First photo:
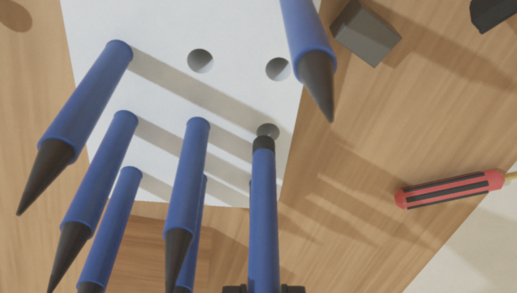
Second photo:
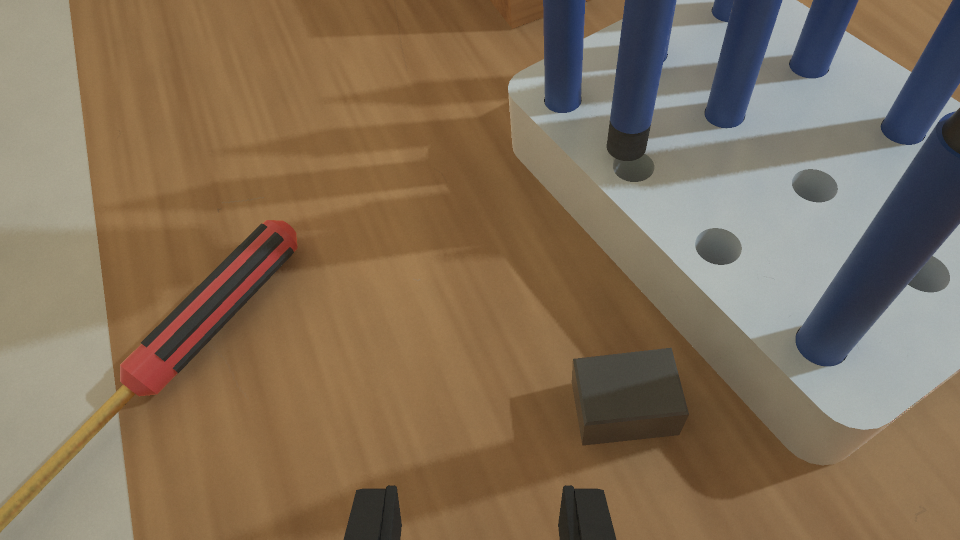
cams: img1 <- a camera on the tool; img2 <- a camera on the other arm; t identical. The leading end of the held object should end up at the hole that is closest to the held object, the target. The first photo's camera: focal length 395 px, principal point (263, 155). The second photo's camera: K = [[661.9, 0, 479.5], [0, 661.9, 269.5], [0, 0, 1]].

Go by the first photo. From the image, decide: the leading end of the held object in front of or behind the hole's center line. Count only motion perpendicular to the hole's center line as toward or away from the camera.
behind
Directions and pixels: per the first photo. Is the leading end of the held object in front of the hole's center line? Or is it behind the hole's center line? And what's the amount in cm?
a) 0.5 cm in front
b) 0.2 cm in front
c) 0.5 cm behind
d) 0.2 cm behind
c
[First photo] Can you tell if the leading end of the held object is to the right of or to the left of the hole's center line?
left
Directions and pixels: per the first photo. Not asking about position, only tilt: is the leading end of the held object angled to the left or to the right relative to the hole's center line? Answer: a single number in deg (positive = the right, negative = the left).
2
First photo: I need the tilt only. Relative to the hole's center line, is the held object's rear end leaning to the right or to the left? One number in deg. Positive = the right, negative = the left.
-2
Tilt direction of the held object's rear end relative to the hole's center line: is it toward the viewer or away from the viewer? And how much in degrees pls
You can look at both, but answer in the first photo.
0°
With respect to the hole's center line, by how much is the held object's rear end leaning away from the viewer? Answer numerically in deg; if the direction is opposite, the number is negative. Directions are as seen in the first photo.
0
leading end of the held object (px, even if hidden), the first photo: (263, 143)
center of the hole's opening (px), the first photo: (268, 132)
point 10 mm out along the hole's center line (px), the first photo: (268, 146)
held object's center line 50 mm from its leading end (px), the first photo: (263, 228)
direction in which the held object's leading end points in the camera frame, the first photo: [0.00, -0.61, 0.79]
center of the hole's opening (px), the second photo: (633, 166)
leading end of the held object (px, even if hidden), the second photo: (625, 149)
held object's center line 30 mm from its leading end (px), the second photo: (641, 53)
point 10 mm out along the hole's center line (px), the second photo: (637, 138)
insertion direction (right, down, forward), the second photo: [0.09, 0.54, 0.84]
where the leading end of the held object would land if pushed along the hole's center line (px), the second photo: (625, 152)
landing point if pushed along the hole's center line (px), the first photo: (263, 141)
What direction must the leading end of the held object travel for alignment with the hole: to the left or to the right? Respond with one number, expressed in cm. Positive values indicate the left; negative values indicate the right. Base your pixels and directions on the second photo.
-0.2
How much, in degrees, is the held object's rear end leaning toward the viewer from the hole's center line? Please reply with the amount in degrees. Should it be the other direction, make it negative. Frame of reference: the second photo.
-1
